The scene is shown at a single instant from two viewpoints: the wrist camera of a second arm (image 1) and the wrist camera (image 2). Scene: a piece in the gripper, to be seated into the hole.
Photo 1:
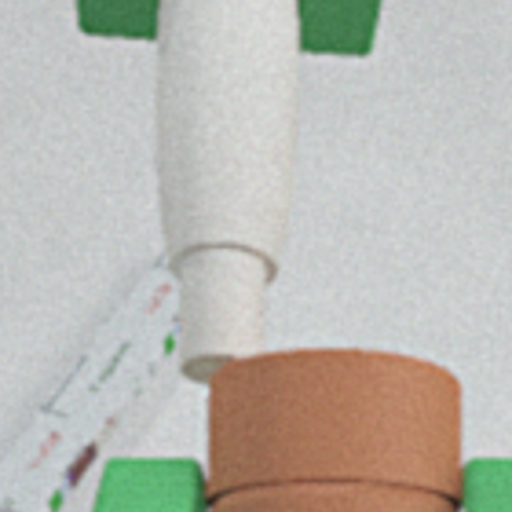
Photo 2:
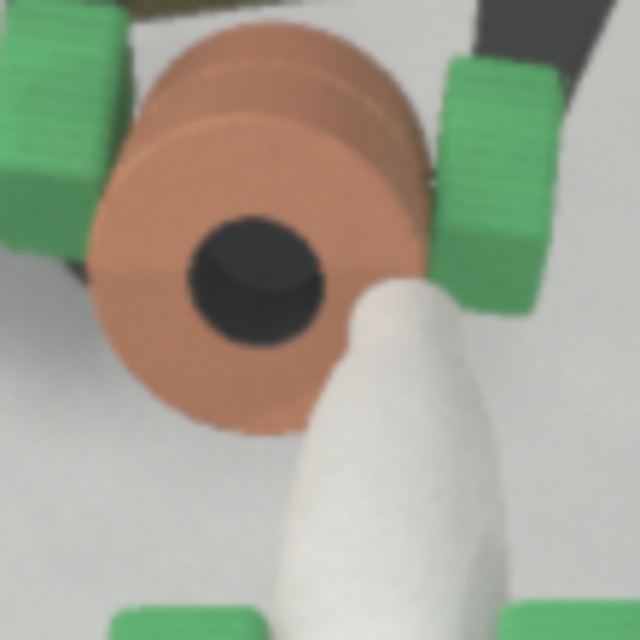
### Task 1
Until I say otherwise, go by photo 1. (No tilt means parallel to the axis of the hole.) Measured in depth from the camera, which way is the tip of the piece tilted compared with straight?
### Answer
Toward the camera
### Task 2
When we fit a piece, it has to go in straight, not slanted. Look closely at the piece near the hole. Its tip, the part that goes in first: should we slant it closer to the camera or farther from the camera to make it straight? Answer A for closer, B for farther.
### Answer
B
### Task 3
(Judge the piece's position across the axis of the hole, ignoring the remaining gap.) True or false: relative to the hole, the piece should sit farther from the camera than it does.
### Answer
False
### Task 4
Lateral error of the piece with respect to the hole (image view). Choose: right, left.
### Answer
Left
